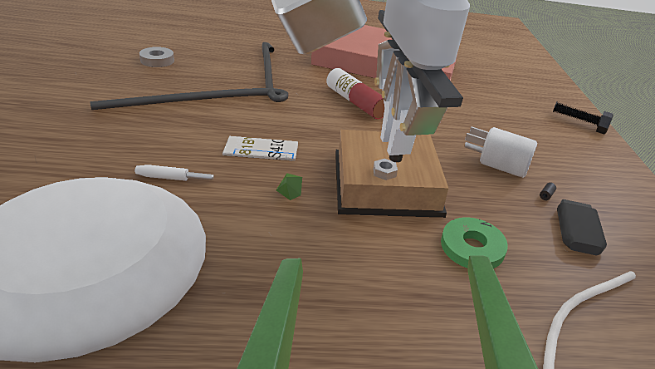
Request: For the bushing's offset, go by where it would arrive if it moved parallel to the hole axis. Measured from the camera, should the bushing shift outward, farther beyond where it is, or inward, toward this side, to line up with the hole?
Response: Outward

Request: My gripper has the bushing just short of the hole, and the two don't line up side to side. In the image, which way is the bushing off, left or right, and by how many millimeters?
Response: Right, 5.6 mm
